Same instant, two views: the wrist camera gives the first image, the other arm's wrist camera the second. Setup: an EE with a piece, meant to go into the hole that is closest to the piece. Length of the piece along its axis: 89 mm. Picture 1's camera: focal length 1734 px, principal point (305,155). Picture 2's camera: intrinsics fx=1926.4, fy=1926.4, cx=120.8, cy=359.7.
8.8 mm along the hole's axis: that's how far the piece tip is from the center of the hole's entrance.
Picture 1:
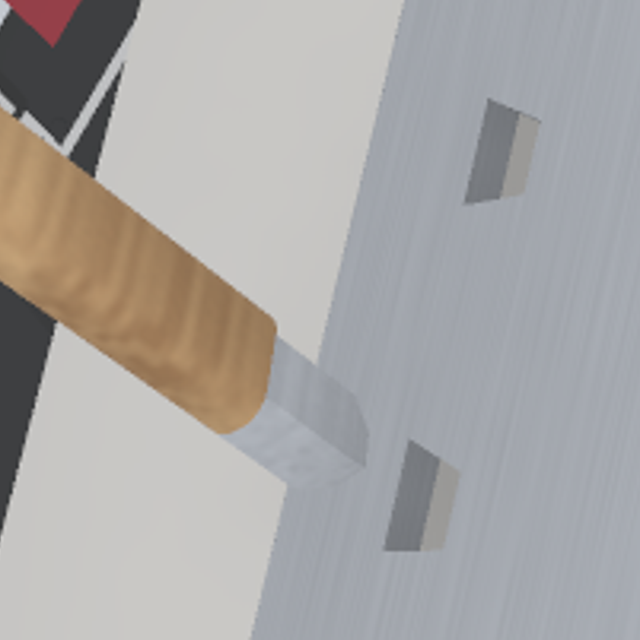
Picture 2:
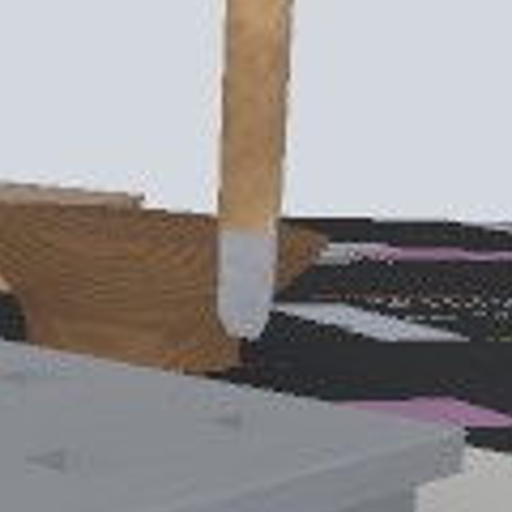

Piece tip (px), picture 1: (353,455)
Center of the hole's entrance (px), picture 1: (423,502)
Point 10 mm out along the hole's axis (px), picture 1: (336,486)
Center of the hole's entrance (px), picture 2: (249,421)
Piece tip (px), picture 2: (244,328)
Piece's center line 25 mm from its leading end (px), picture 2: (257,63)
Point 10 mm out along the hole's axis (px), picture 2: (258,313)
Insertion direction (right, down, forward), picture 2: [-0.07, 0.98, 0.16]
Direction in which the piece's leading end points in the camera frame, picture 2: [-0.01, 0.87, 0.50]
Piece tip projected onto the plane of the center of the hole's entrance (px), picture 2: (236,424)
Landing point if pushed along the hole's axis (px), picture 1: (429,471)

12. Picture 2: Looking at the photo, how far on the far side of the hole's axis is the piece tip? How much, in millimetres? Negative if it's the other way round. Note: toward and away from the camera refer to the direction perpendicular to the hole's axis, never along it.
-2.0

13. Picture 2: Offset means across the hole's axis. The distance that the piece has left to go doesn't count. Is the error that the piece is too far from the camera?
No

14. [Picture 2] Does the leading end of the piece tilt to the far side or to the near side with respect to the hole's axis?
Far side

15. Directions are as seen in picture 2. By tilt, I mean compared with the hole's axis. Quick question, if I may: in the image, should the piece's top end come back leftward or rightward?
It should come back 2° rightward.

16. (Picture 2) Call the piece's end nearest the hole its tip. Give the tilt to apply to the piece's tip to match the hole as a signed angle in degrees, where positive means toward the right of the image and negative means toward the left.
-2°

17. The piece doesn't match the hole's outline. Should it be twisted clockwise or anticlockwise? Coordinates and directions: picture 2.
clockwise

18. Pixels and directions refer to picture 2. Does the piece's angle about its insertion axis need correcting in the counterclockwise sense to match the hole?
No.

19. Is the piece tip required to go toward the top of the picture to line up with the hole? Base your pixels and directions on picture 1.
No

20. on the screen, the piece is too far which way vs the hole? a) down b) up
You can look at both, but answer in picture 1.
b

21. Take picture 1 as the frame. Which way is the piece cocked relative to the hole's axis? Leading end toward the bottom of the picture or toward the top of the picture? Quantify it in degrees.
Down, 19 degrees

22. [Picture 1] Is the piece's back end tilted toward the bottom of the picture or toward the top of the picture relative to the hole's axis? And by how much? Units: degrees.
Up, 19 degrees

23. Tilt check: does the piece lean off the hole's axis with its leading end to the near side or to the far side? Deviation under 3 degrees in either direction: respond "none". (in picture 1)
Near side

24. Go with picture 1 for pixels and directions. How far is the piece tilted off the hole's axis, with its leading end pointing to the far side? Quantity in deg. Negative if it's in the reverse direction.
-9
